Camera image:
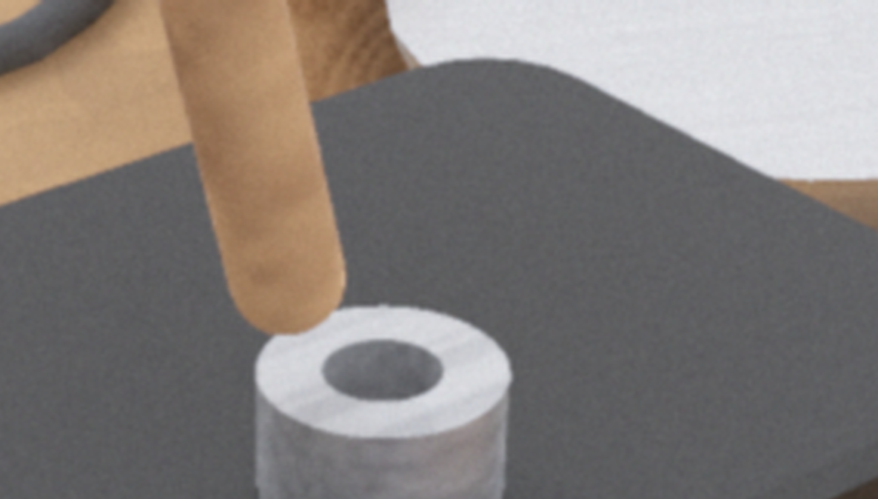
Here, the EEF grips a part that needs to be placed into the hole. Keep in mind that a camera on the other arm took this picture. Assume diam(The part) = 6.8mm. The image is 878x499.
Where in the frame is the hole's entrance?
(382, 370)

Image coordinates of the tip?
(298, 325)

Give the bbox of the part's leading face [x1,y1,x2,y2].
[272, 311, 323, 340]

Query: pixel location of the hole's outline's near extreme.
(383, 402)

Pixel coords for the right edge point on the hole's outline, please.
(444, 370)

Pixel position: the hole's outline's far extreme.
(382, 338)

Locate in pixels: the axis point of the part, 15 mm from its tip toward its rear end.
(244, 96)

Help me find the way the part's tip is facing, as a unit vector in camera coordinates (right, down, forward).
[0.21, 0.74, 0.63]

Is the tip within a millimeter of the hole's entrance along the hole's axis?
No

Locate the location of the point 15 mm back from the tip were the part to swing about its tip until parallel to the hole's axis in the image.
(298, 87)

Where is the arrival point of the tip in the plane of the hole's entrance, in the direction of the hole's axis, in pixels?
(298, 379)

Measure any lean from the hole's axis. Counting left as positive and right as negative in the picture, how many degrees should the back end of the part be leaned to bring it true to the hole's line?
-11°

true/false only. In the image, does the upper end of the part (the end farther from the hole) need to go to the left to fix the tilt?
false

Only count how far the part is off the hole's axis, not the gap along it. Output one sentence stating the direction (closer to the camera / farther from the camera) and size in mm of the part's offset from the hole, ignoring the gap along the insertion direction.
The part is 1 mm closer to the camera.

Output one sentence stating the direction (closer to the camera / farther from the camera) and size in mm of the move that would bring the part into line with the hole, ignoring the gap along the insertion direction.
Move it 1 mm farther from the camera.

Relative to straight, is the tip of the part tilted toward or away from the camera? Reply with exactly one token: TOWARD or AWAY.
AWAY

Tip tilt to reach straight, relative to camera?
2° toward the camera.

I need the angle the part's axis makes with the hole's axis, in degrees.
12°
